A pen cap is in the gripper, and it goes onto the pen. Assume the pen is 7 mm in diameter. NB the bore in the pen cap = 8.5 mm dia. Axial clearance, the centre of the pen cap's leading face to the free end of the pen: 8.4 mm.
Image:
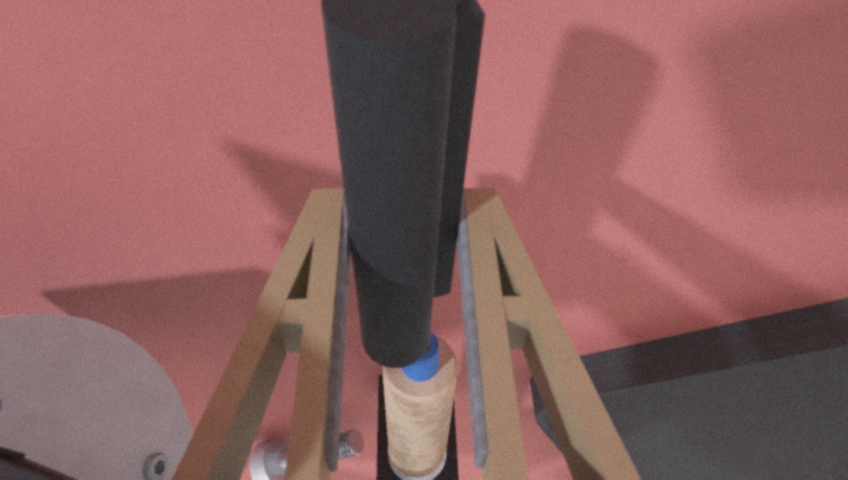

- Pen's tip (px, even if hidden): [421, 330]
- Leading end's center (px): [396, 337]
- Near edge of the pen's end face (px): [421, 335]
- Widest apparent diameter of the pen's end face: 12 px
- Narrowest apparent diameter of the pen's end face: 11 px
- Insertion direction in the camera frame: [-0.02, 0.61, 0.79]
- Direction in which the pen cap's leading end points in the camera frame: [-0.03, 0.59, 0.81]
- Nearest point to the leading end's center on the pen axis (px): [422, 303]
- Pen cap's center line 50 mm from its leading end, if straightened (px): [386, 48]
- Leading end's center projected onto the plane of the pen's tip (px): [396, 362]
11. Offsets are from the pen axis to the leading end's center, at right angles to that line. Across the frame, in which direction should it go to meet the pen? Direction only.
right
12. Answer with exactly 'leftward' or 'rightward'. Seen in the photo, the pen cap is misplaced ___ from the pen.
leftward
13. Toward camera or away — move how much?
6.0 mm away from the camera.
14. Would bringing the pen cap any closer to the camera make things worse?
Yes
